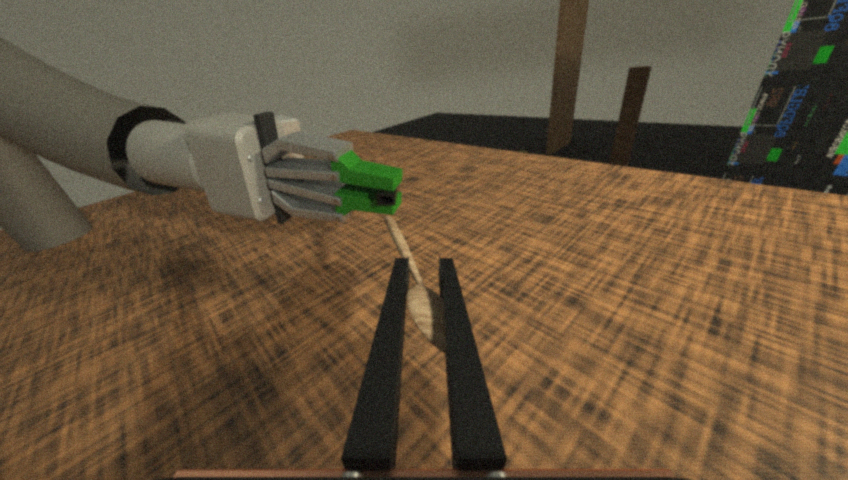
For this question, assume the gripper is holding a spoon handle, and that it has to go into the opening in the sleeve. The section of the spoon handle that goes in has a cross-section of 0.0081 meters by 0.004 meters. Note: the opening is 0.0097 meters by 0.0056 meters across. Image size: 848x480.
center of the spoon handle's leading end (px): (388, 217)
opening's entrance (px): (385, 199)
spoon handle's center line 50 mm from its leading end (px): (408, 260)
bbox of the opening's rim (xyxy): [379, 196, 392, 203]
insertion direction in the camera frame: [0.00, -0.54, 0.84]
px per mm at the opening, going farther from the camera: 1.3
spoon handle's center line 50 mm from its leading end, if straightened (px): (379, 261)
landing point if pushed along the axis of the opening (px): (390, 209)
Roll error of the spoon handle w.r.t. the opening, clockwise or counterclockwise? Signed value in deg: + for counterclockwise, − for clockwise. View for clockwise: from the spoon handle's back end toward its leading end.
-29.9
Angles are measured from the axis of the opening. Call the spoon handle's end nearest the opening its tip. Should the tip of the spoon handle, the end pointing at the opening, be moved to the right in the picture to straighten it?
Yes
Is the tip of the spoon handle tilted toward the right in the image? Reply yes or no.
no
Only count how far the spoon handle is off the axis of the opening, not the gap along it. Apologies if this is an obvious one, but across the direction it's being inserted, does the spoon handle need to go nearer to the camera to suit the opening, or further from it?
nearer
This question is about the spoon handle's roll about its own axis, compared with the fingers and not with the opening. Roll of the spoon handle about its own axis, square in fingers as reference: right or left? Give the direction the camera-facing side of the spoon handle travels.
right
